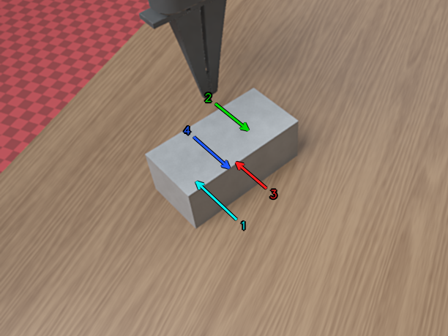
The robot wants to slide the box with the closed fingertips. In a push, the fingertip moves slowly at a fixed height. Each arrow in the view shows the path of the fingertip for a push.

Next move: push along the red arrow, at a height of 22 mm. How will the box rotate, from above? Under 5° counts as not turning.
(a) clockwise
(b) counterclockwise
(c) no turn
c
